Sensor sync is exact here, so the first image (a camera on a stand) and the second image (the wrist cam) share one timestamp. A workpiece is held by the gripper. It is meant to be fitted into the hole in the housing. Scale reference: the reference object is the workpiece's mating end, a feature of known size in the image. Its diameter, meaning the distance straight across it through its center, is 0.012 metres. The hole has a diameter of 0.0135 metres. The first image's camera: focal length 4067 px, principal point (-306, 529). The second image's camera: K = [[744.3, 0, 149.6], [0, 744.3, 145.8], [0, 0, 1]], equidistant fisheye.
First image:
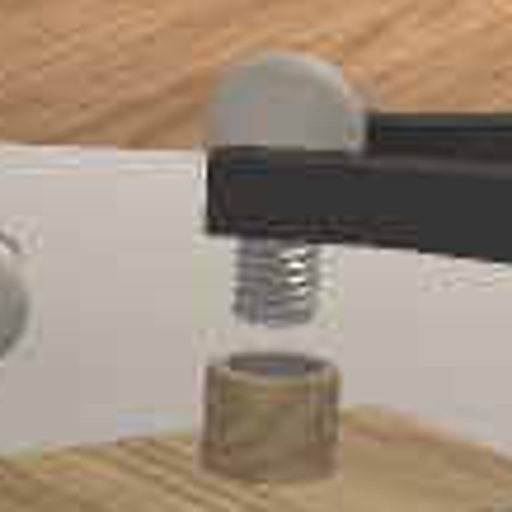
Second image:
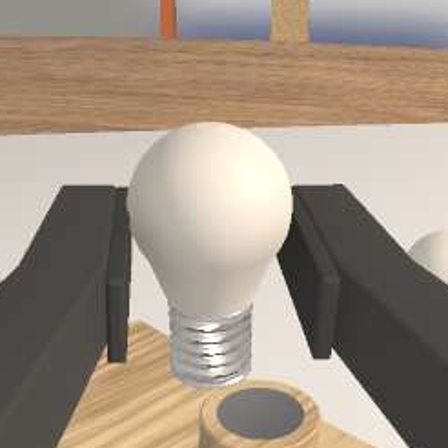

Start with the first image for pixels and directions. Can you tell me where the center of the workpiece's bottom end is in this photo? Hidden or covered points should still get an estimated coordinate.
(274, 315)
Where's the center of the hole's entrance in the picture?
(273, 365)
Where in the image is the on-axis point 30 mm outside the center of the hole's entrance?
(283, 154)
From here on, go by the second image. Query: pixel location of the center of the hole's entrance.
(260, 412)
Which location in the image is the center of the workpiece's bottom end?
(210, 368)
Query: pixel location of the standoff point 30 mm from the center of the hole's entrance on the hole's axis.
(270, 233)
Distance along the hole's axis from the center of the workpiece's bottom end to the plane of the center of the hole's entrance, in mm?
9 mm
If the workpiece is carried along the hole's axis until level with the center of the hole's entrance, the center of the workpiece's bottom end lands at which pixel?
(209, 416)
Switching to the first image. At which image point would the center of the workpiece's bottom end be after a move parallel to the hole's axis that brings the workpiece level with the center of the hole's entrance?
(271, 379)
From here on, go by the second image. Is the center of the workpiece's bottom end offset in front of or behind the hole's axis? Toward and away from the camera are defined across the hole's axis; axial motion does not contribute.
In front
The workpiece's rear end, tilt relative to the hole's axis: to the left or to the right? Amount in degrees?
Left, 1°
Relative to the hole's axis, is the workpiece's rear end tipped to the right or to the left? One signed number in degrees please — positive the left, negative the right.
1
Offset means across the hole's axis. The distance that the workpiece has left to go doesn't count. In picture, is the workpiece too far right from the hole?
No
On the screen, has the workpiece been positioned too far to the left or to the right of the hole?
It has been positioned too far to the left.
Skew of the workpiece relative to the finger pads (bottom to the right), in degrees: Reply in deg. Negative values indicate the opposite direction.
2
